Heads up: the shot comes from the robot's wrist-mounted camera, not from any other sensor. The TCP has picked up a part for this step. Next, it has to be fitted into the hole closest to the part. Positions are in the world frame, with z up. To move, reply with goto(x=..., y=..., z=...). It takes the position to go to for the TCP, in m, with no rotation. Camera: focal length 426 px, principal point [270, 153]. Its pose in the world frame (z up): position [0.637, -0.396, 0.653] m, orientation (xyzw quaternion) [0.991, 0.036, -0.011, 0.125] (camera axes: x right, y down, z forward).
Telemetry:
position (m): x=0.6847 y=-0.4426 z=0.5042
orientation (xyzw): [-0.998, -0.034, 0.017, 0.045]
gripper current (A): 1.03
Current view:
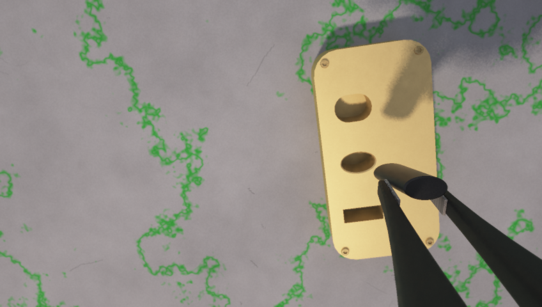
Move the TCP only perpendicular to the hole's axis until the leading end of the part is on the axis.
goto(x=0.6789, y=-0.4496, z=0.5042)
